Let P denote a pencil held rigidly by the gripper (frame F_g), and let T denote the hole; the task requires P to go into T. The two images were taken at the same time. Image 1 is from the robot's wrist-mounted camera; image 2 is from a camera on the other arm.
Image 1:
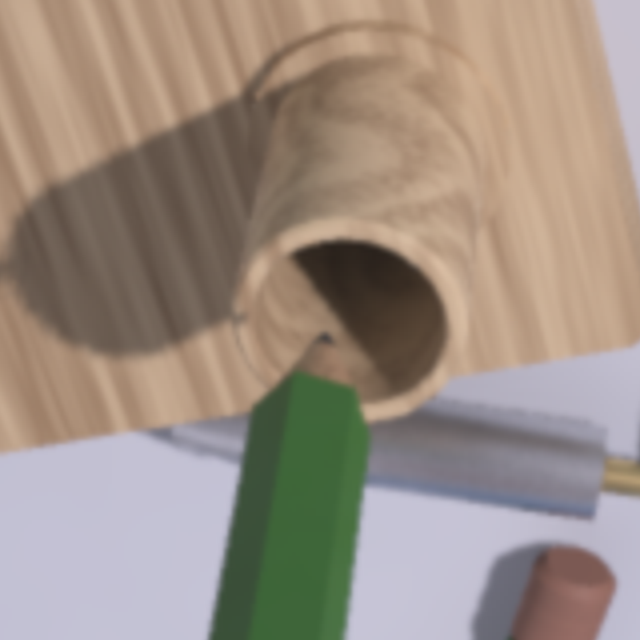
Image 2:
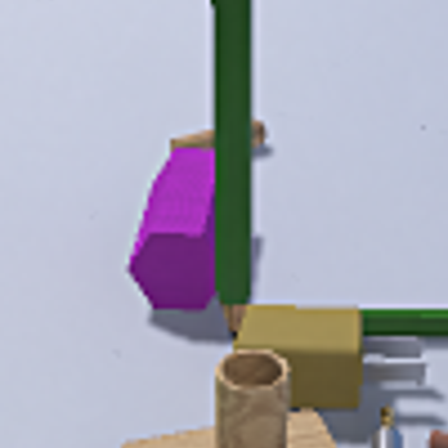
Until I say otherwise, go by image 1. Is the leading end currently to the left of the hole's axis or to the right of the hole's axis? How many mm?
1.6 mm left
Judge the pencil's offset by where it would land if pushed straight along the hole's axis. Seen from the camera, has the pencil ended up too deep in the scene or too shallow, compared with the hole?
Too shallow
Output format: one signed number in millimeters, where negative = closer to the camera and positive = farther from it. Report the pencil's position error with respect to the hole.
-4.3
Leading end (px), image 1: [325, 337]
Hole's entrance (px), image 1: [349, 325]
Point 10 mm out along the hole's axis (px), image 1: [337, 395]
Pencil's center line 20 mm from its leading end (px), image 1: [301, 488]
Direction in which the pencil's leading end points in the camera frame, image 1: [-0.04, -0.61, 0.79]
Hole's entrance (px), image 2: [252, 369]
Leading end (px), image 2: [234, 339]
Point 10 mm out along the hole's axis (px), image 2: [253, 334]
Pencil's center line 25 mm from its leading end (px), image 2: [233, 244]
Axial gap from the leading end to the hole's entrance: 9.4 mm
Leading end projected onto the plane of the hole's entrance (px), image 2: [234, 371]
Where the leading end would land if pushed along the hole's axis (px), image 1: [336, 273]
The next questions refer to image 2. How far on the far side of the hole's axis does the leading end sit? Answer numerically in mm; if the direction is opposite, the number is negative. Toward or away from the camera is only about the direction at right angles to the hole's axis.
-1.1
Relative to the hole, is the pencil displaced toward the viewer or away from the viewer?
Toward the viewer
